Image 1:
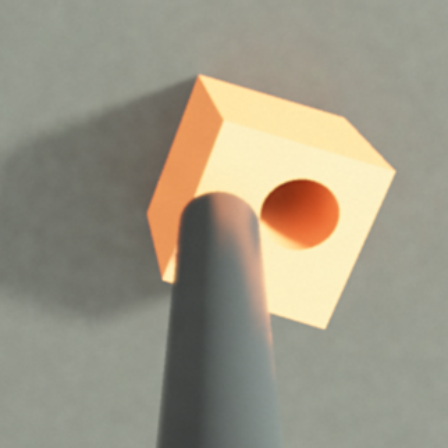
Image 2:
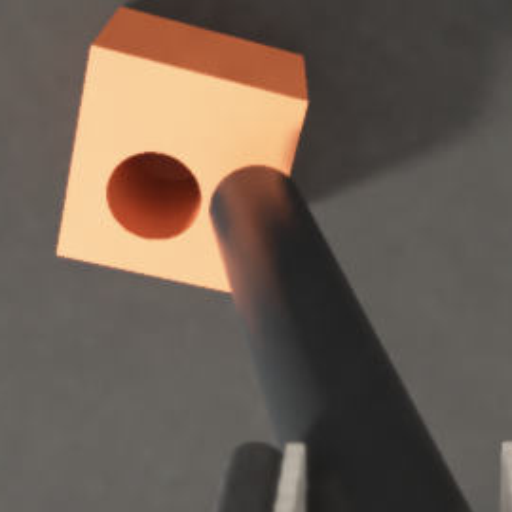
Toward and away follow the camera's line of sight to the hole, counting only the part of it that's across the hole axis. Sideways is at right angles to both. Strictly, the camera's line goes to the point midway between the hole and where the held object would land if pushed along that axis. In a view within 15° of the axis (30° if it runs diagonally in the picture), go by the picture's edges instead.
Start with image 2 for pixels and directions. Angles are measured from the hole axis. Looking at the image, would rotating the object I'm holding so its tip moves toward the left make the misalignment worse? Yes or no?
Yes
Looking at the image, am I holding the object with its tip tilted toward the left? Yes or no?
Yes
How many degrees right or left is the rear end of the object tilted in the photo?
9° right.
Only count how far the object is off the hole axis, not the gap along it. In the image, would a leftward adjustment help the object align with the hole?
Yes
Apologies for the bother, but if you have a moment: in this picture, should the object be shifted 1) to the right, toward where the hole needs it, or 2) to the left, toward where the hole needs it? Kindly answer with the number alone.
2
